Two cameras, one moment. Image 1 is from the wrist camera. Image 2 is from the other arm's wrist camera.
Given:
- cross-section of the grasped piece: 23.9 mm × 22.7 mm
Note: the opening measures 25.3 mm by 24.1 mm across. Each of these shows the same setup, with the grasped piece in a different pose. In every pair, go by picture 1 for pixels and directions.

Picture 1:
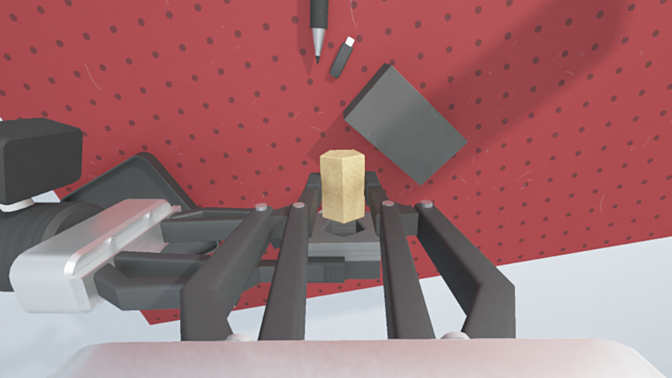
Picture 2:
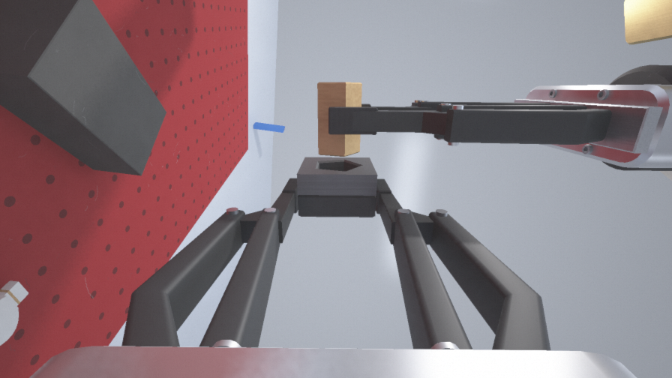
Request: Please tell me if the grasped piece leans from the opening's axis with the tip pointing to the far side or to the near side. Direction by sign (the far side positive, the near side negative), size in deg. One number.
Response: 0

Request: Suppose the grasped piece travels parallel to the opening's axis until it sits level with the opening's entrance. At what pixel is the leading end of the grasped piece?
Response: (343, 225)

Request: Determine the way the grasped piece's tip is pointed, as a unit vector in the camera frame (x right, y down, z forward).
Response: [0.03, 0.95, 0.32]

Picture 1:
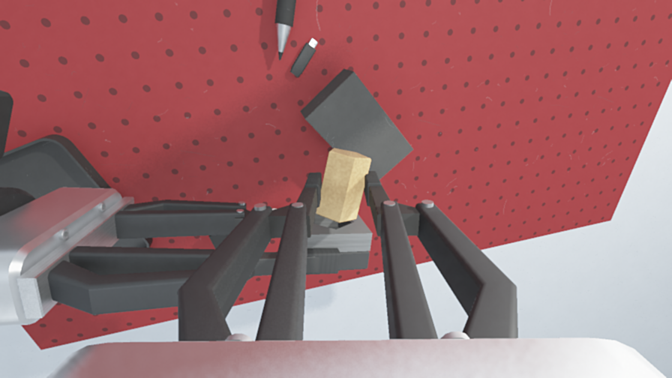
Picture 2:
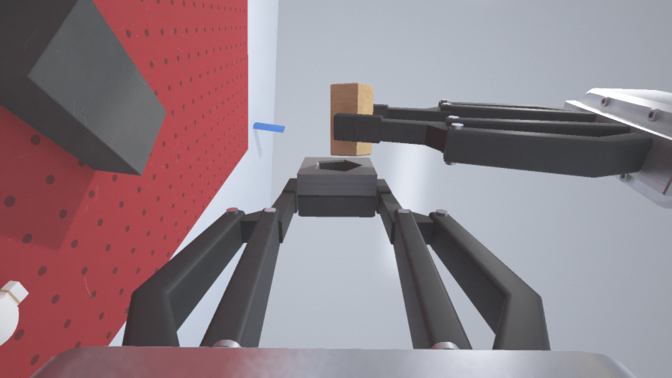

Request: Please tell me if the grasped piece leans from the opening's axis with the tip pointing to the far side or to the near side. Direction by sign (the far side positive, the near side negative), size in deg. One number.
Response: -2

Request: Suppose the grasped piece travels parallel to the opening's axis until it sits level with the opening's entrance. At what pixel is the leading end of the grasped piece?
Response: (334, 223)

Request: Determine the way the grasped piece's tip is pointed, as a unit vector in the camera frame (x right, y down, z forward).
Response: [-0.22, 0.94, 0.26]

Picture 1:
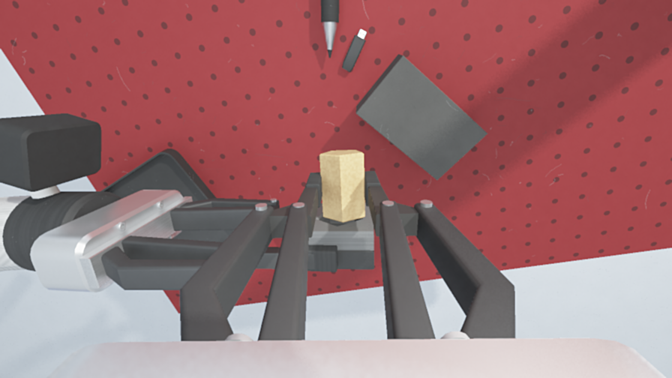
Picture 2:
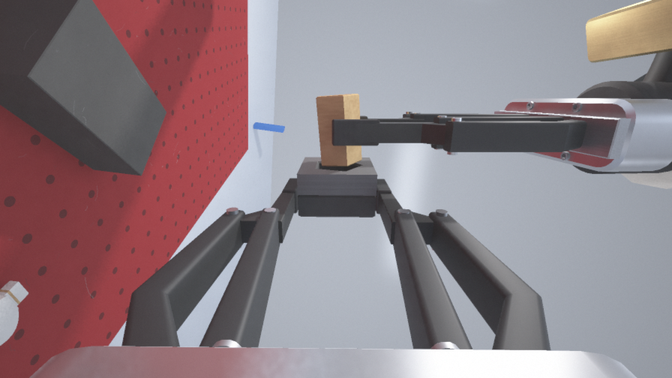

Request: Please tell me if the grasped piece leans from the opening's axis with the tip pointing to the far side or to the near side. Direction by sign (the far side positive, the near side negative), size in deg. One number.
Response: -4

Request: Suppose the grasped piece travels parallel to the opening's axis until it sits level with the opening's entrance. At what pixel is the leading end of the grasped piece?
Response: (344, 216)

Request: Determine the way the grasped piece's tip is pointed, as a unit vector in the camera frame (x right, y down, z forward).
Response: [0.05, 0.97, 0.25]

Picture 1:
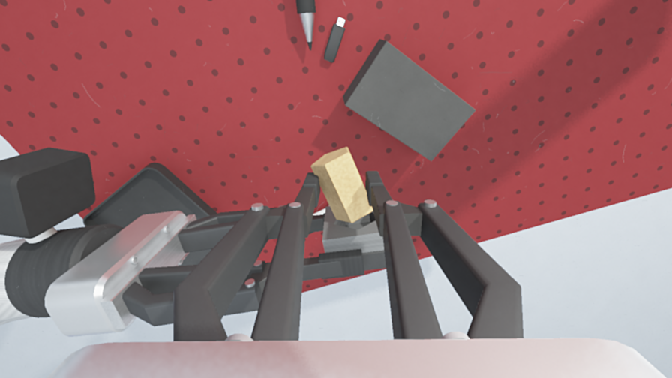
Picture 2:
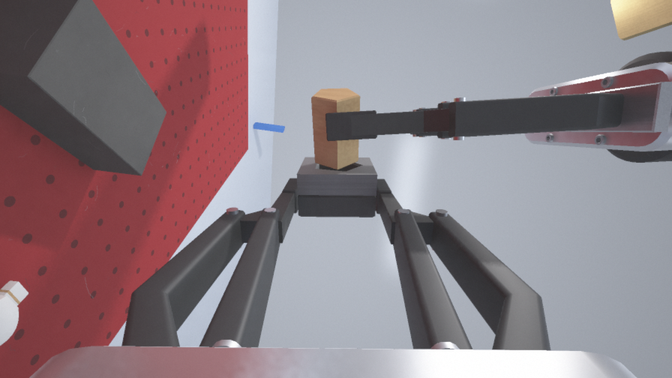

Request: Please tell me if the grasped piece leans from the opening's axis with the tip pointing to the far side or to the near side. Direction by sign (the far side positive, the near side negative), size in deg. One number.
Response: -1

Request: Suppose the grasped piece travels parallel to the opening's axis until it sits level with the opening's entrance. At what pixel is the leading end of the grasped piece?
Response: (357, 216)

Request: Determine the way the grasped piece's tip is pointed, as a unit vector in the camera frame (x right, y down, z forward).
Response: [0.40, 0.86, 0.33]

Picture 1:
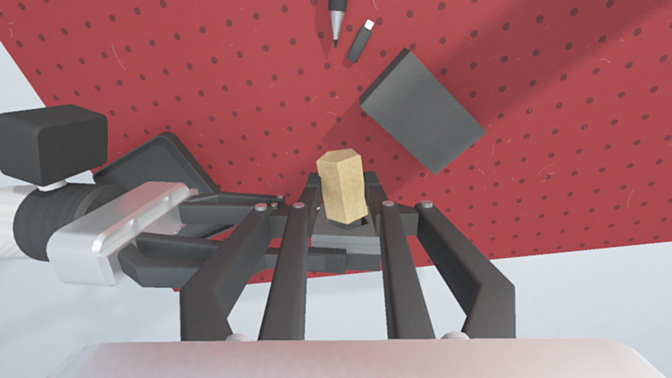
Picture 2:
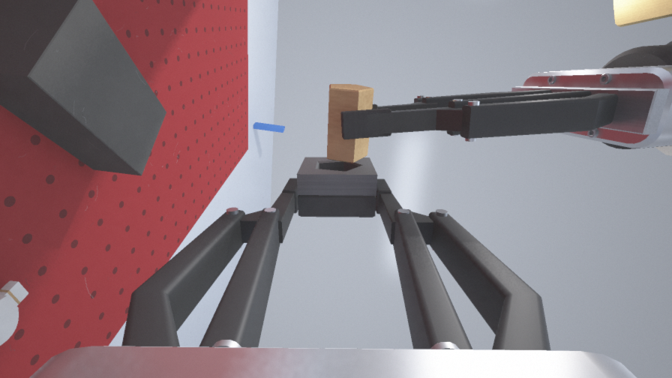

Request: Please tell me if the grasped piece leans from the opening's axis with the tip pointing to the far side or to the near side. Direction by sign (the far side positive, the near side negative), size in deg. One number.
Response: +2

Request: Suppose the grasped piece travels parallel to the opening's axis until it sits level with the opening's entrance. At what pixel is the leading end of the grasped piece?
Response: (347, 221)

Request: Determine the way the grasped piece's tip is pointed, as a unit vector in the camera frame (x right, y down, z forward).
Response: [0.15, 0.90, 0.41]

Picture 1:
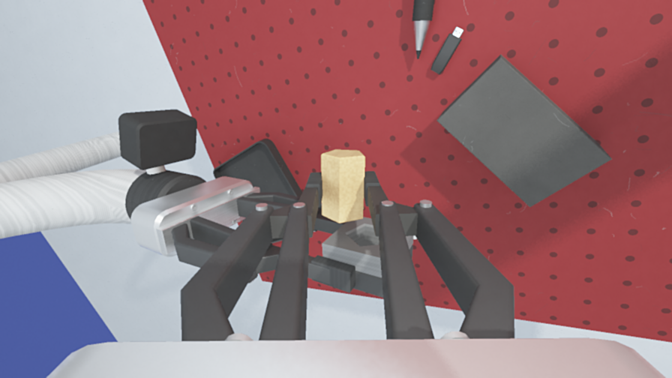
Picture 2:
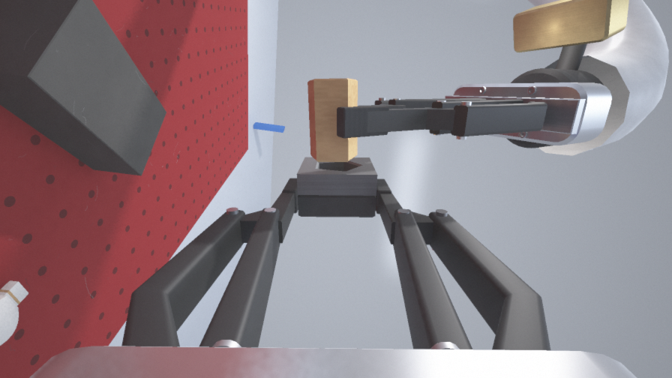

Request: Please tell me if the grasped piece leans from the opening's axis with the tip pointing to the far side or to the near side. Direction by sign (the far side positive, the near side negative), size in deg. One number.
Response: -1

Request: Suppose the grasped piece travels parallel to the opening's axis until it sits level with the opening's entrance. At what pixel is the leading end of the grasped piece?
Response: (343, 227)

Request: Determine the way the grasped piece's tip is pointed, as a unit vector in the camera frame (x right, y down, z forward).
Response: [0.00, 0.95, 0.32]
